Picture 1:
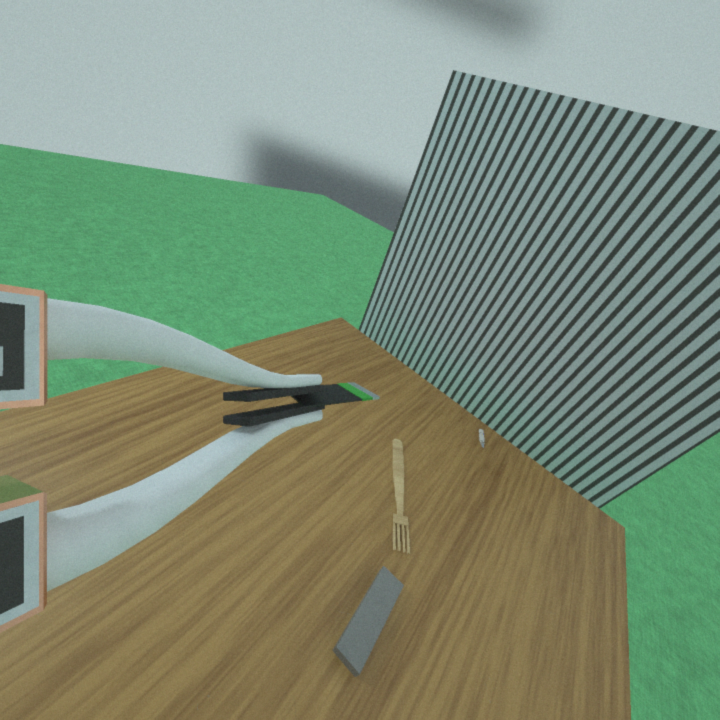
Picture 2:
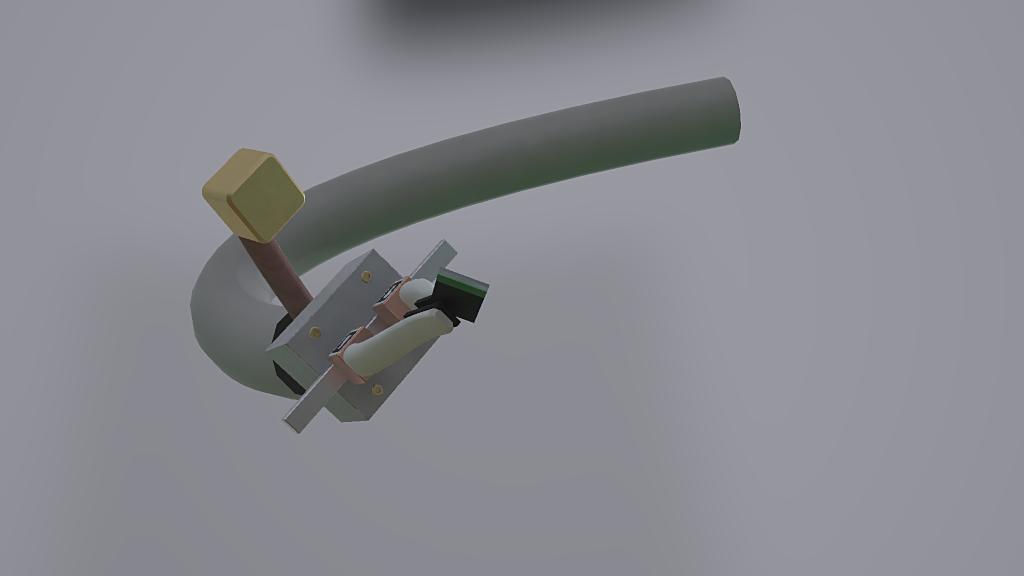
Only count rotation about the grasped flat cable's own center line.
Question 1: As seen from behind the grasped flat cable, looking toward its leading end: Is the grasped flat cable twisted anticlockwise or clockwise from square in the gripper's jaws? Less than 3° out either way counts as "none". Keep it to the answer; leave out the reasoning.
Clockwise
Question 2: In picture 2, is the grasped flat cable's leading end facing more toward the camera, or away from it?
Toward
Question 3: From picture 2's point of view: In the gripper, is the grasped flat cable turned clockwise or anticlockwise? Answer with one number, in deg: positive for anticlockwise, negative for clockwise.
19.0
